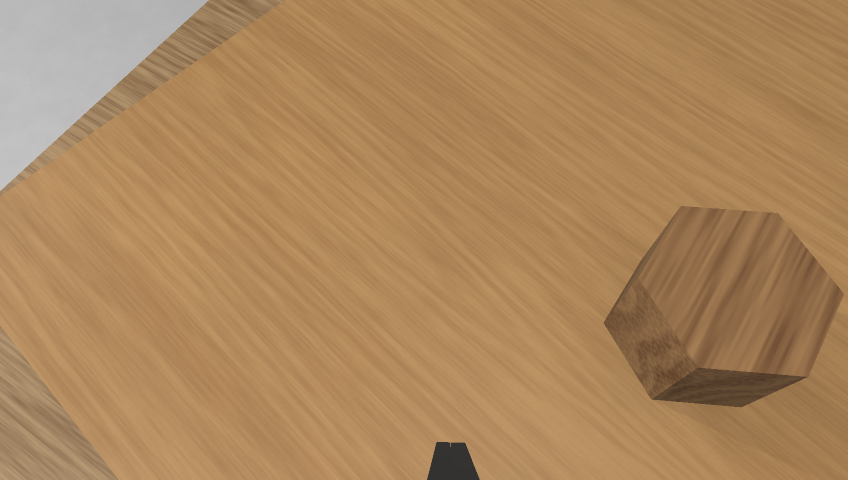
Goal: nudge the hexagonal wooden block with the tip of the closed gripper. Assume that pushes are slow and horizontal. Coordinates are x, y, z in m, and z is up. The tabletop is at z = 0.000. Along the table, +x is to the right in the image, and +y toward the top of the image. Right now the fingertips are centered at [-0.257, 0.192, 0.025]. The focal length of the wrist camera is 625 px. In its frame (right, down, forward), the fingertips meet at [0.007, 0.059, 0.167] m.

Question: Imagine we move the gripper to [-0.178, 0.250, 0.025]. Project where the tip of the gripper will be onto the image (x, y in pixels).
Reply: [703, 260]

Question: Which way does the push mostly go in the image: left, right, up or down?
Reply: right

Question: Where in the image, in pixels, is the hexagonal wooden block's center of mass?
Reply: [712, 309]

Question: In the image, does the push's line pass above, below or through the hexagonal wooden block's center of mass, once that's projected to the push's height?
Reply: Above it

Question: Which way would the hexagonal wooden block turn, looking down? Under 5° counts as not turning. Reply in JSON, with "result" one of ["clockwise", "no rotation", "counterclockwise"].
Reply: {"result": "clockwise"}
